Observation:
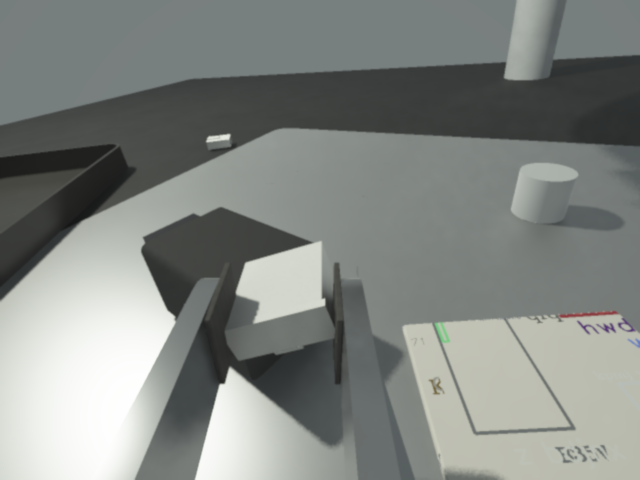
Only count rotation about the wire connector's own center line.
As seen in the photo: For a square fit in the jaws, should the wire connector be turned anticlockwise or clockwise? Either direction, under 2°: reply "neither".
Clockwise
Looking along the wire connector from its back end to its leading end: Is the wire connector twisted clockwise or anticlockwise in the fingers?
Anticlockwise
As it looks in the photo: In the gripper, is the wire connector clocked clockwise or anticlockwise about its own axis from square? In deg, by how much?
19° anticlockwise
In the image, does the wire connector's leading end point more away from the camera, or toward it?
Away
